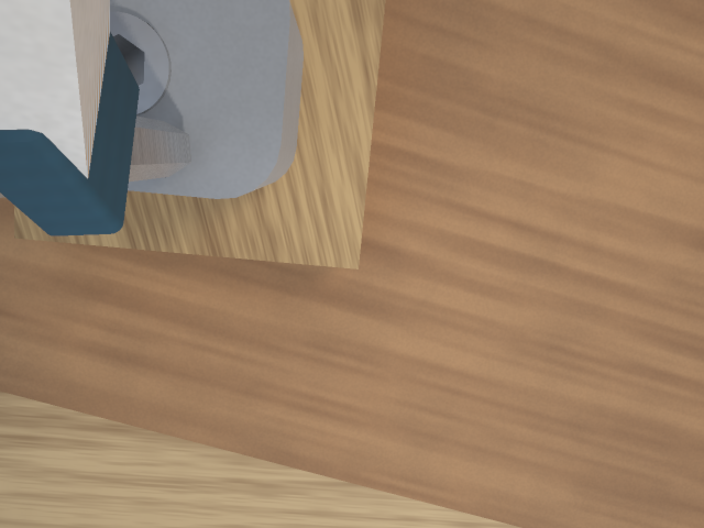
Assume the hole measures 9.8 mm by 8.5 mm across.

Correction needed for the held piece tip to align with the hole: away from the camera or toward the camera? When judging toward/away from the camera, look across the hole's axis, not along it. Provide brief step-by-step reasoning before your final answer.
Tip at (167, 149), hole at (118, 64)
Gap along the axis ≈ 1.3 mm
Pushed straight in, it lands at (170, 149)
Its miss has a component of 65.4 px toward the camera
Scale that way ≈ 6.14 px/mm
Offset = 65.4 / 6.14 = 10.7 mm
=> Away

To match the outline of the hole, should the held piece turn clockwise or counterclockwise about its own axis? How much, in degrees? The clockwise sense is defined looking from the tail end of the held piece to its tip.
Clockwise, 8 degrees
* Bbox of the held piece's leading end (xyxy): [146, 126, 188, 171]
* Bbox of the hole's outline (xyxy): [92, 35, 144, 93]
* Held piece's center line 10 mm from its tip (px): (148, 148)
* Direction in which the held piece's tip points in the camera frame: [-0.04, -0.19, 0.98]
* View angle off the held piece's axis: 16 degrees
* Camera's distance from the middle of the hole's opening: 10.9 cm
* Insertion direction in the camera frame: [-0.04, -0.19, 0.98]
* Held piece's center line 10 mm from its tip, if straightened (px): (148, 148)
